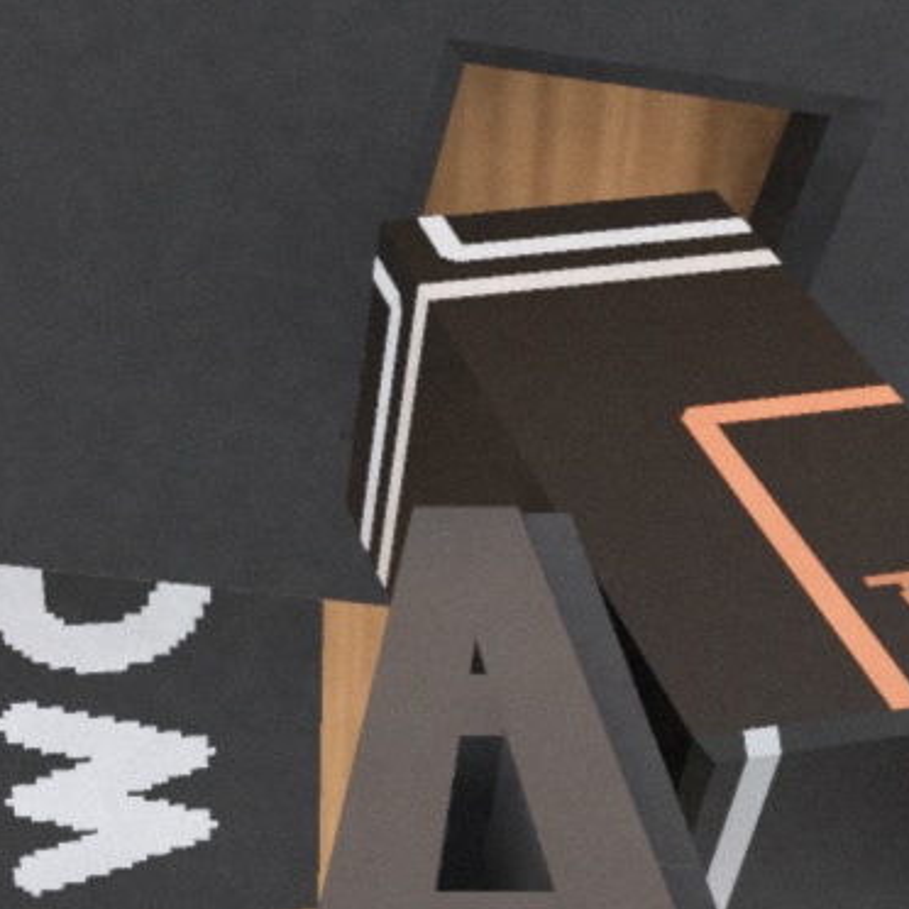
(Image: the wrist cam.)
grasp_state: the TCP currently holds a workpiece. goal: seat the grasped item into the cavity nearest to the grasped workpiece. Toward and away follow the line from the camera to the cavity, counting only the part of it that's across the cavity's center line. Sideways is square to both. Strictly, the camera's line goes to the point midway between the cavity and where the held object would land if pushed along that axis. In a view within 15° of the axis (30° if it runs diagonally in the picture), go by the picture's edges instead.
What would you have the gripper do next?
Swing the workpiece's rear end 5° left and 9° to the near side, pivoting on its tip. Turn it 9° clockwise, as seen from its rear end. Move the workpiece 5.5 mm right and 3.5 mm to the far side. Then push it straight in.

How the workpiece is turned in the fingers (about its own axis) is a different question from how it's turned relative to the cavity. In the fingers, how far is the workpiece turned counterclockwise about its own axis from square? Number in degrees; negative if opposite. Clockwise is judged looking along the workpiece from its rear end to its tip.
-1

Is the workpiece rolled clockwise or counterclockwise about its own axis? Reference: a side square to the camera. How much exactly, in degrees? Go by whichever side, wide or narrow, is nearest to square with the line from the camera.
clockwise, 35°
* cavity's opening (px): [599, 278]
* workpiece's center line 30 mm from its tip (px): [770, 736]
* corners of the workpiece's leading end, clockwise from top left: [387, 225], [694, 196], [631, 453], [354, 486]
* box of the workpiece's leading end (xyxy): [354, 196, 694, 486]
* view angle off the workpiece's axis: 41°
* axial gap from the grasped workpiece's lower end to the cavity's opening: 8.4 mm
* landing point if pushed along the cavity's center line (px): [486, 276]
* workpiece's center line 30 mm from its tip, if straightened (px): [670, 697]
